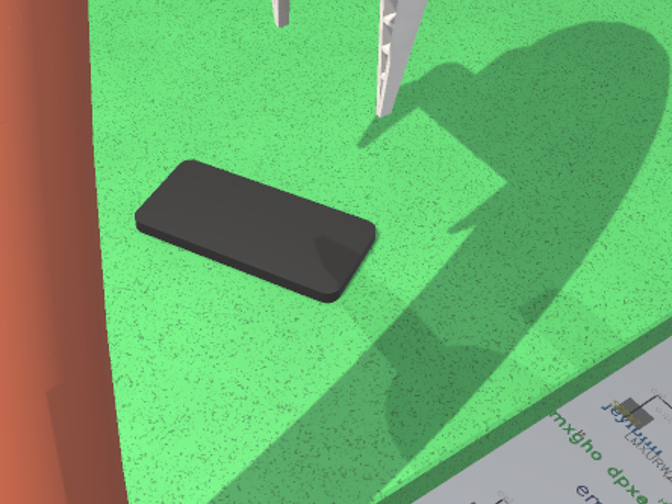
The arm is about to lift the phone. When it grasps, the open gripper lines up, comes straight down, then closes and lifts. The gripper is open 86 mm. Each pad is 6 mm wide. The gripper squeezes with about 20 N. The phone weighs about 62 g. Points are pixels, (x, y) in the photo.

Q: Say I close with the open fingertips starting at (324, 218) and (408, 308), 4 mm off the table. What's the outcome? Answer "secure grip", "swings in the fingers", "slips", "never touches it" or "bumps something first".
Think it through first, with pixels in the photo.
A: Way in: a finger hits the phone at (320, 215).
Answer: bumps something first
